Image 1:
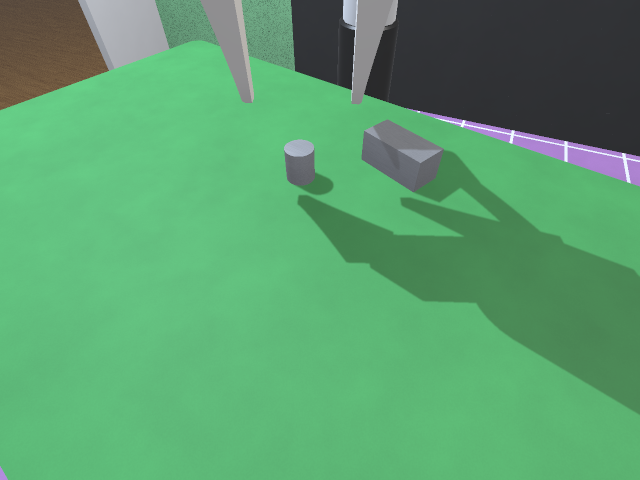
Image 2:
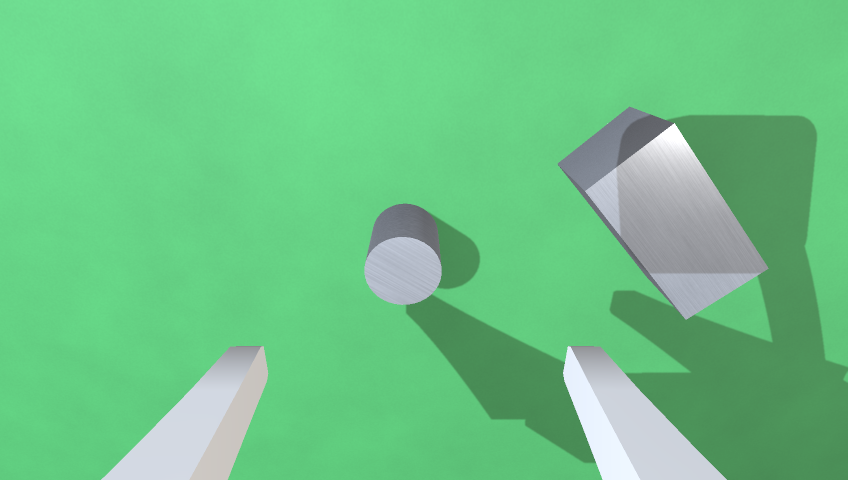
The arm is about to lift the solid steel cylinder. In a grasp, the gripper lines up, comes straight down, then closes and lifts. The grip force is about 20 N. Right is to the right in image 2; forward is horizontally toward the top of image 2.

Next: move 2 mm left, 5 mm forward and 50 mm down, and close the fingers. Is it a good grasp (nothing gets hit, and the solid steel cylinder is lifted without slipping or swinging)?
Yes

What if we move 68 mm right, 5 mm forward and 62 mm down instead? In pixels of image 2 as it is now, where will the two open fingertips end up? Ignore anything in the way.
(507, 232) and (704, 233)

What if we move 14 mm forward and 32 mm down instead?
(292, 247) and (539, 248)
